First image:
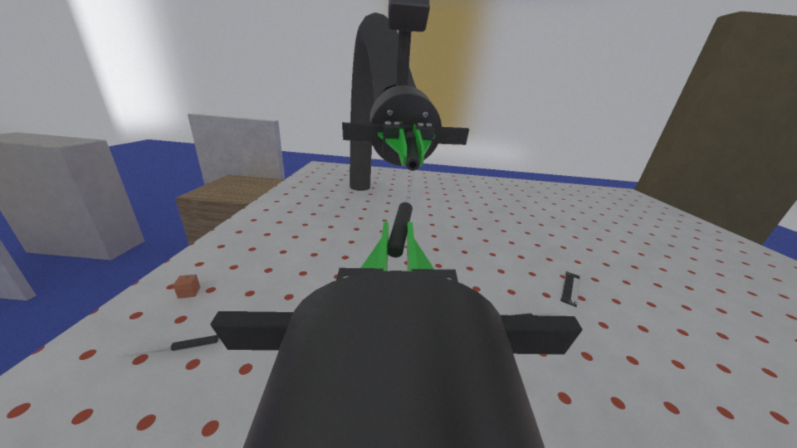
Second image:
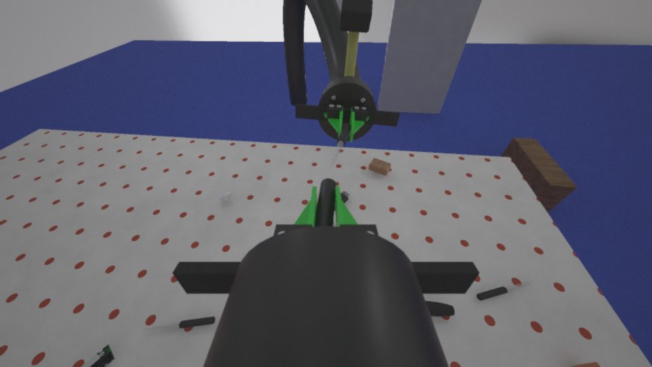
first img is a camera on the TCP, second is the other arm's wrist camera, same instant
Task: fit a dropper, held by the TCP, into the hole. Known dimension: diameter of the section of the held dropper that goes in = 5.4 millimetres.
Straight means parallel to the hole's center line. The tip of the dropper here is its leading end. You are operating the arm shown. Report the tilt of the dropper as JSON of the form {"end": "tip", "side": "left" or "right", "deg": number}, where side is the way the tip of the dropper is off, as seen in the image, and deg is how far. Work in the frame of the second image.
{"end": "tip", "side": "left", "deg": 8.6}
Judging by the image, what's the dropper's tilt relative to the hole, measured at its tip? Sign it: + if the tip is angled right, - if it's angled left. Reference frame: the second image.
-8.6°
